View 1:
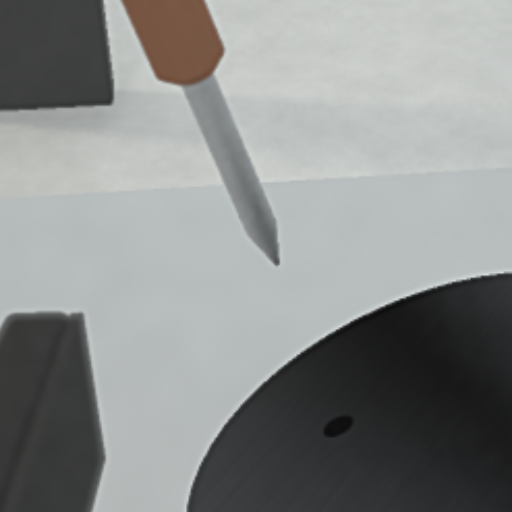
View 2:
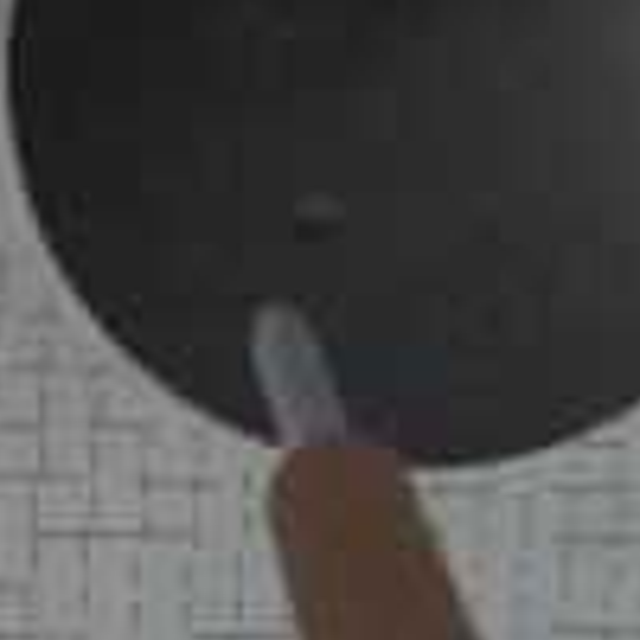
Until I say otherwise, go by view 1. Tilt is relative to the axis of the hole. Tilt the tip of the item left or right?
Right

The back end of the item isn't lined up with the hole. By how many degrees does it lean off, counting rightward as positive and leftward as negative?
+2°

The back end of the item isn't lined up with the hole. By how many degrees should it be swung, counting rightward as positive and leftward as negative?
-2°

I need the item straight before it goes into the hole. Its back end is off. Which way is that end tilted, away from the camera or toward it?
Toward the camera.

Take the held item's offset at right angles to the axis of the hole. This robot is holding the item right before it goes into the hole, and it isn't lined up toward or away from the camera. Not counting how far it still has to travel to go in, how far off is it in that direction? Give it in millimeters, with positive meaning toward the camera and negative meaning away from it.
-2.4 mm

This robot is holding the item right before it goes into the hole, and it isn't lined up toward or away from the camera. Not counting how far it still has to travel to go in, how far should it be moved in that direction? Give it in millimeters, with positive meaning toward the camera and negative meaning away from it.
+2.4 mm

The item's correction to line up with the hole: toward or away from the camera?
Toward

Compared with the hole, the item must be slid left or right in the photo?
Left

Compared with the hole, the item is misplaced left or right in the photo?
Right

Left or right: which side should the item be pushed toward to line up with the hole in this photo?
left
